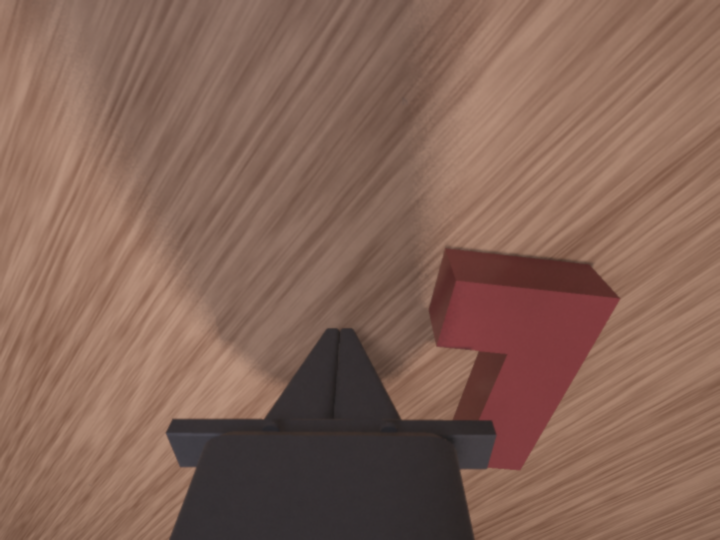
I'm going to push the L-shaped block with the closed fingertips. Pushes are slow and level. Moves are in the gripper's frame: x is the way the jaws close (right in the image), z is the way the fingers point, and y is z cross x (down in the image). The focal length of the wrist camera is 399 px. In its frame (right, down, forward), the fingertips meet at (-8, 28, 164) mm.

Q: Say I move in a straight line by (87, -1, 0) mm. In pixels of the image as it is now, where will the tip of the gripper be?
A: (554, 337)

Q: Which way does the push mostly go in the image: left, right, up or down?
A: right

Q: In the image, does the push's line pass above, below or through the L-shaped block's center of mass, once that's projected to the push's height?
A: Above it

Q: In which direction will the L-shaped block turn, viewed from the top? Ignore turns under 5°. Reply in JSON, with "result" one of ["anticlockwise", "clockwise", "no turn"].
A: {"result": "clockwise"}

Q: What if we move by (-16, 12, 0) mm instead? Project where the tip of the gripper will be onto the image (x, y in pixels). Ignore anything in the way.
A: (303, 358)
